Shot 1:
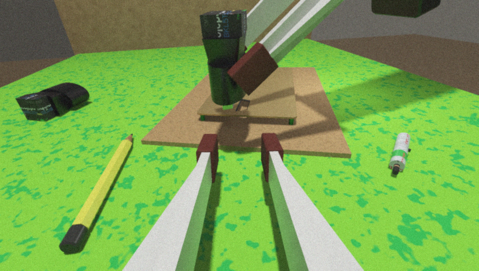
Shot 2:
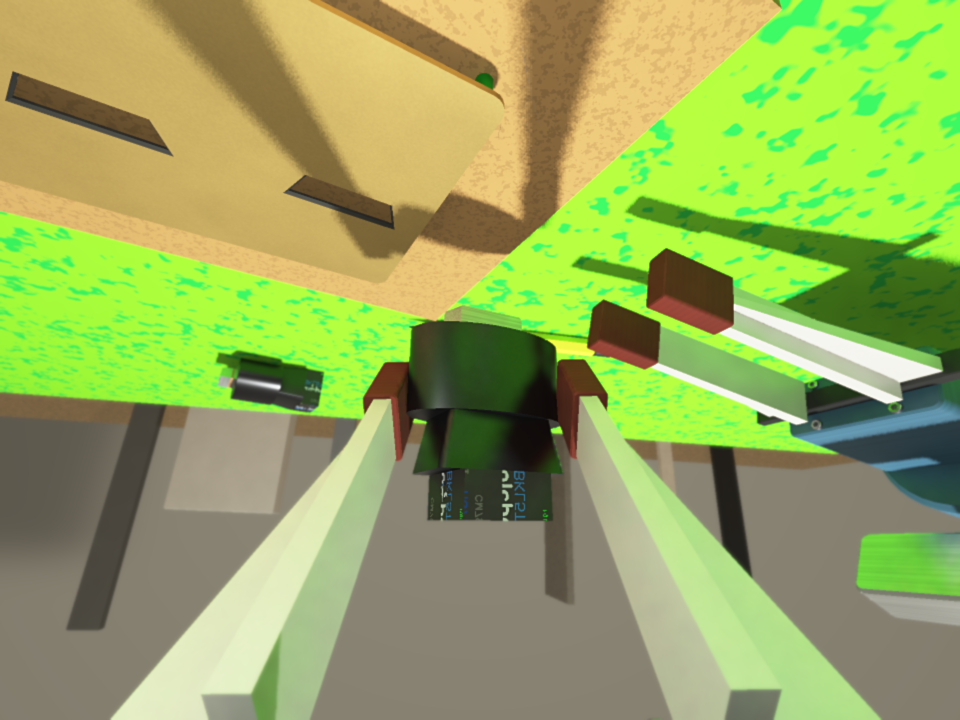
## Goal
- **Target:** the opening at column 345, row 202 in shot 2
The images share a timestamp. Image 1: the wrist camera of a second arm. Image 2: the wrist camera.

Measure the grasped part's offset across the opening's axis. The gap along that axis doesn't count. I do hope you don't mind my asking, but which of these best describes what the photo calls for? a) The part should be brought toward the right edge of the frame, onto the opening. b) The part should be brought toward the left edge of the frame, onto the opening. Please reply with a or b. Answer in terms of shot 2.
b

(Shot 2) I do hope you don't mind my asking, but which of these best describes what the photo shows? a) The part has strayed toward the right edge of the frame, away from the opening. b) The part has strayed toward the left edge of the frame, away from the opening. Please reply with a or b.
a

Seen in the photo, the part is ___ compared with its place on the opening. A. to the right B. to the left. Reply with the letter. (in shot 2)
A

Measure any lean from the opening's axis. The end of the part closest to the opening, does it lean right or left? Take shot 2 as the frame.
It leans left.

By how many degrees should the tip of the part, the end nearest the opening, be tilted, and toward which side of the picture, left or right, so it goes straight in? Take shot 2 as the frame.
2° to the right

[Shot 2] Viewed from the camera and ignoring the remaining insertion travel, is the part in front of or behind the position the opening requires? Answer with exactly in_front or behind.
behind

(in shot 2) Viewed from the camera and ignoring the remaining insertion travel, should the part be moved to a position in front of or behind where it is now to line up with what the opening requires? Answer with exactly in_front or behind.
in_front
